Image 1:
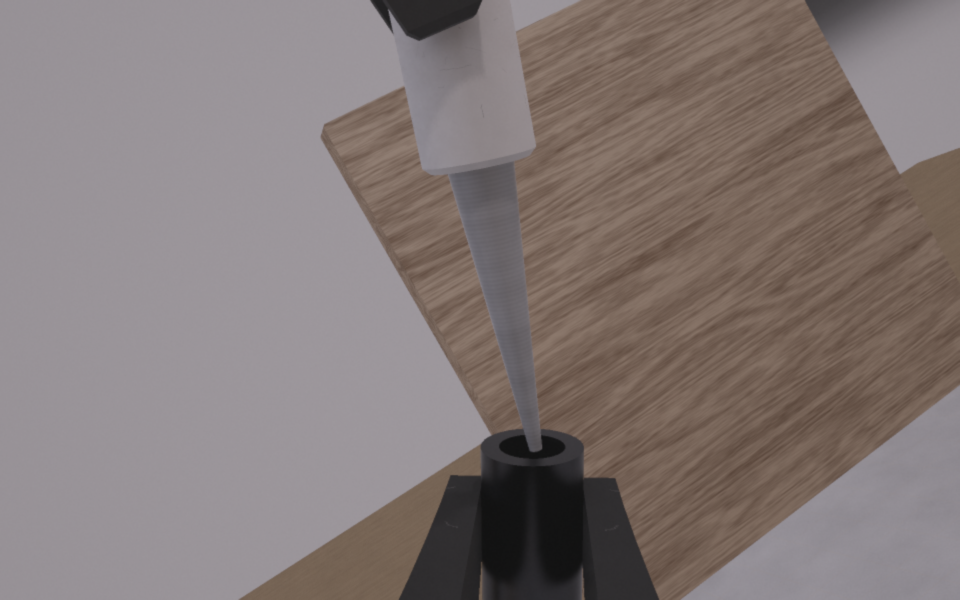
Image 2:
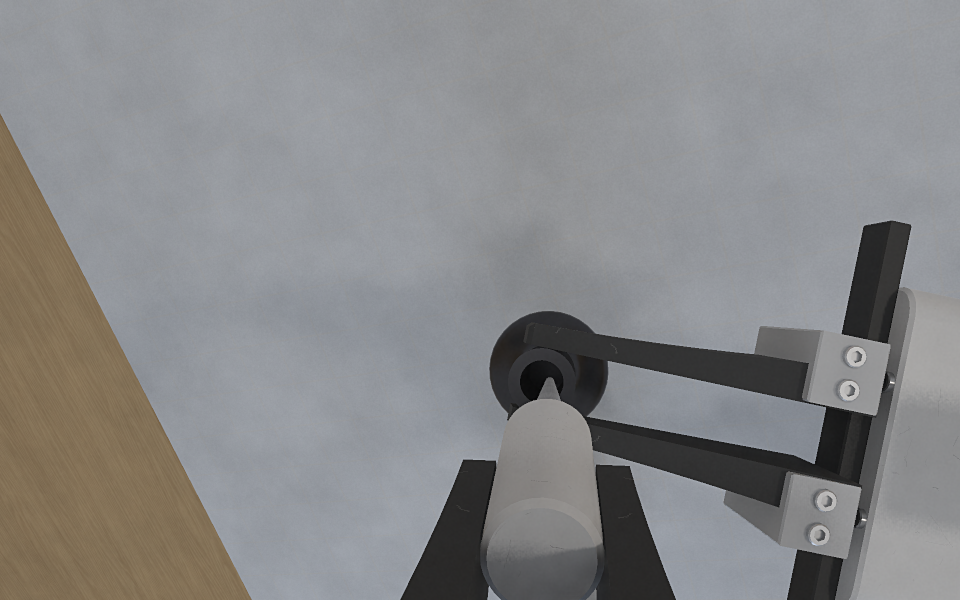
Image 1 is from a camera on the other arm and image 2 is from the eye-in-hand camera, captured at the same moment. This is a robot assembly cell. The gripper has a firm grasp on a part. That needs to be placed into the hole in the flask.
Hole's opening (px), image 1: [532, 446]
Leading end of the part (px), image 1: [535, 448]
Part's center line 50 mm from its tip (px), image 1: [472, 125]
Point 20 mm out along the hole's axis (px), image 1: [532, 321]
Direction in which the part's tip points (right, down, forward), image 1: [0.19, 0.95, 0.24]
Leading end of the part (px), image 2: [549, 381]
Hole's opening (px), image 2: [541, 382]
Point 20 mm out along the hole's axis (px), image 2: [538, 387]
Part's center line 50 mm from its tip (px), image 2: [546, 449]
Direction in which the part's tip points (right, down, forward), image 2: [0.09, -0.16, 0.98]
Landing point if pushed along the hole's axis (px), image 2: [549, 381]
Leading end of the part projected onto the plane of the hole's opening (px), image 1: [535, 450]
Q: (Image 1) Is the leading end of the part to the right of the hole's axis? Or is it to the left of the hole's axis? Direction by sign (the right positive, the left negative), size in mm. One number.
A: +1
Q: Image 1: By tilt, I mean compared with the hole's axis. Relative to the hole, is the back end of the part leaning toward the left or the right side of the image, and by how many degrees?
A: Toward the left side, 10.4 degrees
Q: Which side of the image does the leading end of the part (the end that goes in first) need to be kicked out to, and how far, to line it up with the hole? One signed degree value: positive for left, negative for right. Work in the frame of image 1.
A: 10.4°
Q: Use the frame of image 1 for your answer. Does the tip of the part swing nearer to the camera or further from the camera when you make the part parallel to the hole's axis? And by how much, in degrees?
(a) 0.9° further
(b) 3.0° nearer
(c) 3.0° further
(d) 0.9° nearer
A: b
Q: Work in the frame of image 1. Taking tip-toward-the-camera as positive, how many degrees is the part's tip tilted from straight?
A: -3.0 degrees
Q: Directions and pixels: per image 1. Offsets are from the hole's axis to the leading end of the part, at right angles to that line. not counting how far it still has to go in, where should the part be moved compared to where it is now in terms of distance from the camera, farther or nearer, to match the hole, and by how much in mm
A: farther, 2 mm
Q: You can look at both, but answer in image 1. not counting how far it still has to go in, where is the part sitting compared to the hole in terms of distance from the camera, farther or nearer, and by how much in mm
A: nearer, 2 mm
